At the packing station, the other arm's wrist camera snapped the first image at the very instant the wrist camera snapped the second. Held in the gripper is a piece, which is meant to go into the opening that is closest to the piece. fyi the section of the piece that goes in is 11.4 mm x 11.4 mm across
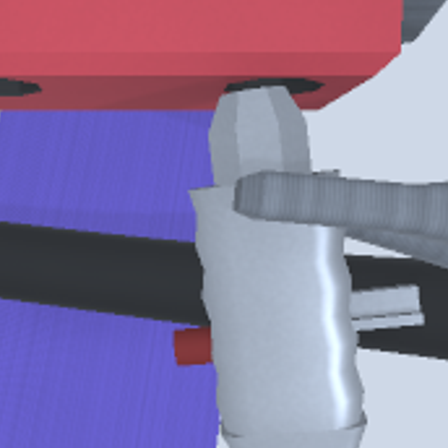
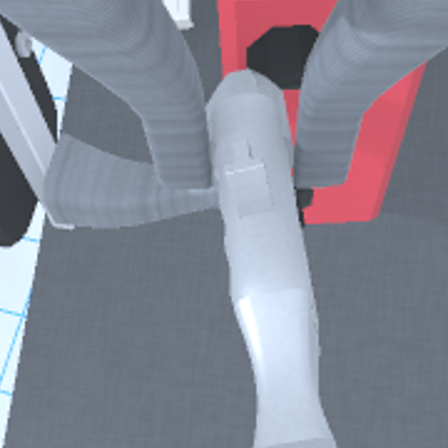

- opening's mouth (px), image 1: x=273, y=87
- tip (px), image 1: x=252, y=92
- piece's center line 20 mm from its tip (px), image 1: x=271, y=256
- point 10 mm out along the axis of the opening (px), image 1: x=272, y=165
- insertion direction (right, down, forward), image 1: [0.00, -1.00, -0.03]
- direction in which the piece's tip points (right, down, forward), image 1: [-0.14, -0.99, -0.10]
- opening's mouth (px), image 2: x=289, y=59
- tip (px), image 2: x=242, y=91
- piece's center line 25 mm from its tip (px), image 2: x=263, y=226
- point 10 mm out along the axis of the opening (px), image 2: x=294, y=118
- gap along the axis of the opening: 1.8 mm
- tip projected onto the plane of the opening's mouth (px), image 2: x=242, y=81
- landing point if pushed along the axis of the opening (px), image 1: x=252, y=77

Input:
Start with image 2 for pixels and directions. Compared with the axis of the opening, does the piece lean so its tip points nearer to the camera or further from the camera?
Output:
further

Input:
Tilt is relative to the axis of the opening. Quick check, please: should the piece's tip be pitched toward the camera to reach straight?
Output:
Yes

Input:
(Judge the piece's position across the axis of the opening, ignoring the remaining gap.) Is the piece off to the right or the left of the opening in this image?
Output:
The left

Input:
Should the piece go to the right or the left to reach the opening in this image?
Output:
The right

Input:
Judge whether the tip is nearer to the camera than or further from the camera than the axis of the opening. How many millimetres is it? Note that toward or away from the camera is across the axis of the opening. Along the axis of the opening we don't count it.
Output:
3.4 mm further

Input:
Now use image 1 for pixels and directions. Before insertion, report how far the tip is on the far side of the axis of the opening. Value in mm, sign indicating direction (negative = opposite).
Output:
-7.4

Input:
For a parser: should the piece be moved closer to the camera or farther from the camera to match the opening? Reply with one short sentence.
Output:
It should be moved farther from the camera.
